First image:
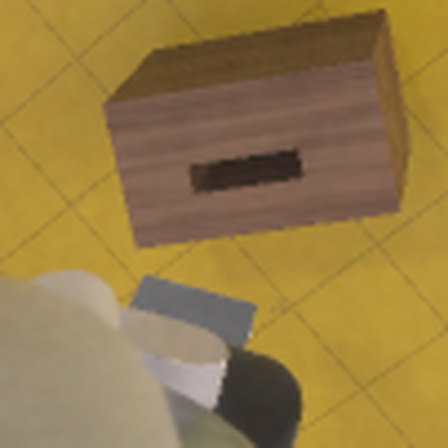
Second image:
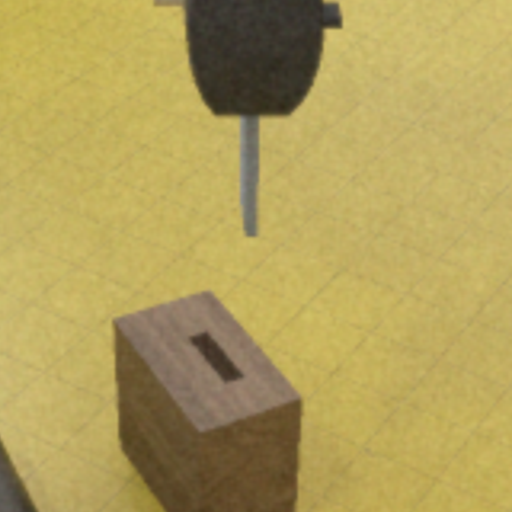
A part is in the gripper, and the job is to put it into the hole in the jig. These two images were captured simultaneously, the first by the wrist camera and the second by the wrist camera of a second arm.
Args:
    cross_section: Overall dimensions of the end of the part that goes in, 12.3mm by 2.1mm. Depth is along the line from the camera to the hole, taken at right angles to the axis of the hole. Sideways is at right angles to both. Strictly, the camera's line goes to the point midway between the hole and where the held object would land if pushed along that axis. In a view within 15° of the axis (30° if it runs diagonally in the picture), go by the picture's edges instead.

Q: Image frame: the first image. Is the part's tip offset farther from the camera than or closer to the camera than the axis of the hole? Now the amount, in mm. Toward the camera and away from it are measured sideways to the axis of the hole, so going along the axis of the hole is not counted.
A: Farther, 5 mm
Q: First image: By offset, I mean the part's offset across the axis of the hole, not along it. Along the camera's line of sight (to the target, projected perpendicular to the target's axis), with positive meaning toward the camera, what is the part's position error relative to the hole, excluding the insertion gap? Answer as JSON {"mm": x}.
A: {"mm": -5}
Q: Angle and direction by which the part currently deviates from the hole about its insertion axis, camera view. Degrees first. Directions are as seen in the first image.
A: 24° clockwise
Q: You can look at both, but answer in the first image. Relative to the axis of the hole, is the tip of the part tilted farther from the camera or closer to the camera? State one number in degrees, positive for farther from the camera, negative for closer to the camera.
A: 1
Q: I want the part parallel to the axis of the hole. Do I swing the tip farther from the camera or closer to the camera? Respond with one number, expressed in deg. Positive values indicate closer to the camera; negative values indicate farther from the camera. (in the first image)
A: 1
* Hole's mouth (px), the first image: [245, 171]
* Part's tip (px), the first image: [199, 297]
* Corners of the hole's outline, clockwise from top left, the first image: [187, 165], [298, 148], [304, 178], [193, 194]
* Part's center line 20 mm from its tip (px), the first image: [166, 377]
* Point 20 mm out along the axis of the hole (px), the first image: [219, 225]
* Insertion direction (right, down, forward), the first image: [0.23, -0.25, 0.94]
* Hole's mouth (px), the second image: [216, 357]
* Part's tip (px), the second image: [248, 215]
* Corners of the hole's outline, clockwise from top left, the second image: [187, 337], [207, 331], [245, 377], [225, 384]
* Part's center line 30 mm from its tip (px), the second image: [249, 43]
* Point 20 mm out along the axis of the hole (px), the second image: [216, 263]
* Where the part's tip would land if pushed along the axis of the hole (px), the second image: [245, 354]
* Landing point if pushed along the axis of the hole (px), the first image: [239, 210]
